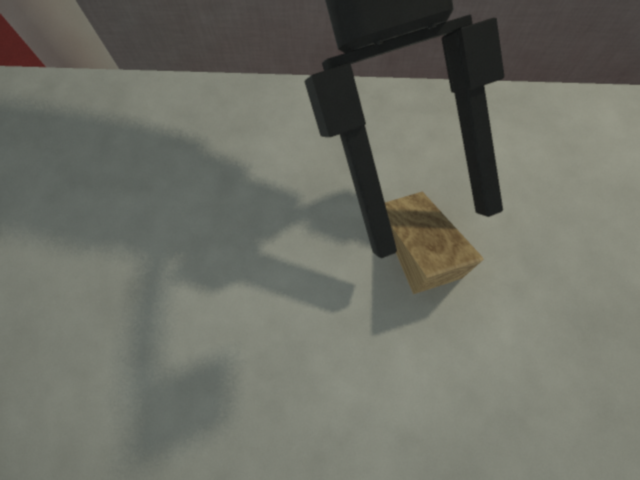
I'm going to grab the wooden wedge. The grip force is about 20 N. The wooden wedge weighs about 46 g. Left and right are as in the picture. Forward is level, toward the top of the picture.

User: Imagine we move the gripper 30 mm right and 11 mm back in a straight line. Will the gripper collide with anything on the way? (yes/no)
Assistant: yes
